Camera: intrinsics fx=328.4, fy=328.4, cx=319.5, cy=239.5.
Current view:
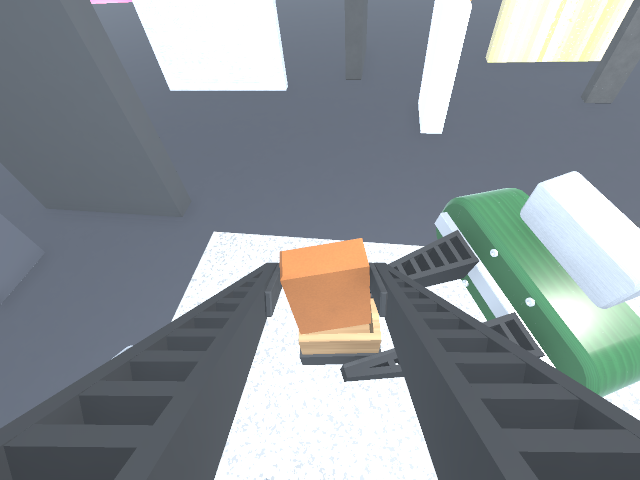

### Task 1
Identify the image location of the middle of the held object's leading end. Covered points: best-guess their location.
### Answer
(334, 316)
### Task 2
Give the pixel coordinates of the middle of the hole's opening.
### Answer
(338, 319)
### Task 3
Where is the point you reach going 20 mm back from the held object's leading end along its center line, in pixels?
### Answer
(329, 293)
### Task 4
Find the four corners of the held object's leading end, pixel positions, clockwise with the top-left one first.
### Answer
(301, 310), (363, 301), (368, 322), (303, 332)
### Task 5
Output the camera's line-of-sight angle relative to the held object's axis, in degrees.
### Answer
29
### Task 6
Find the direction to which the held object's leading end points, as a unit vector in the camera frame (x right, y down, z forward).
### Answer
[0.13, 0.66, 0.74]
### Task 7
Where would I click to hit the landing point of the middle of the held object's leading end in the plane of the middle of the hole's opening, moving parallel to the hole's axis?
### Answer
(334, 325)
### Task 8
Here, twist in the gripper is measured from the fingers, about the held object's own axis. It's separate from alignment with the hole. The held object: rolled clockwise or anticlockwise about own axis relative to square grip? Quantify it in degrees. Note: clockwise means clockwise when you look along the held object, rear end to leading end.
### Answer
7° anticlockwise
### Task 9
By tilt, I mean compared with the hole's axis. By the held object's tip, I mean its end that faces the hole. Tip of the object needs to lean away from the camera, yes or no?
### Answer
Yes
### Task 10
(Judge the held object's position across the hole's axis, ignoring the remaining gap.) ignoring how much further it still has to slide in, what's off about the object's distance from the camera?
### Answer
it's too close
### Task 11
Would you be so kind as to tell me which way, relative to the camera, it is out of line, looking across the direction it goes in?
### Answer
Toward the camera
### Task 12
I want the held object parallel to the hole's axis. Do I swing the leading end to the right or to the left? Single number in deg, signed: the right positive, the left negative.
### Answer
-4
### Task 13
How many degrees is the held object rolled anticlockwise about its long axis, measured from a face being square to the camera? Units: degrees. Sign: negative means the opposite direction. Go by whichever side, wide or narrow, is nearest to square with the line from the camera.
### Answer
-2
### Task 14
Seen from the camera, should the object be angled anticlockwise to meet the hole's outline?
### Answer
No
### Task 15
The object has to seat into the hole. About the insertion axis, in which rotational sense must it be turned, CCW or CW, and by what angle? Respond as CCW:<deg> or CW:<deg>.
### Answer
CW:6
